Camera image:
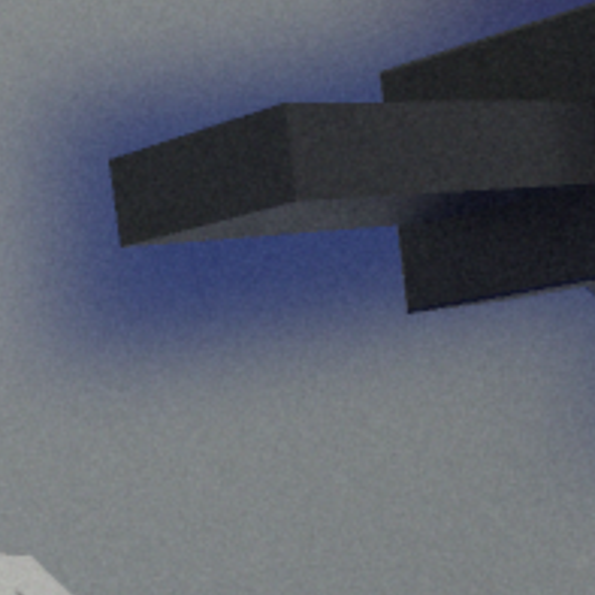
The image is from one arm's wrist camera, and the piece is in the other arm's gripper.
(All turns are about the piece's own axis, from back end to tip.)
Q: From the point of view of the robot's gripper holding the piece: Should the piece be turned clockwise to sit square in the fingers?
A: No

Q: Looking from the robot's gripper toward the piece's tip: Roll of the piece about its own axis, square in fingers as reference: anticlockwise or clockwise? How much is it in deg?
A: 22° clockwise

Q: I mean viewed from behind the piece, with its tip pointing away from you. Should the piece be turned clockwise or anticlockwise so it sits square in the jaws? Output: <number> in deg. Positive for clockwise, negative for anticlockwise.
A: -22

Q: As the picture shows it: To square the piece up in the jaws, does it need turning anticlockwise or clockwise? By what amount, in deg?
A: 22° clockwise
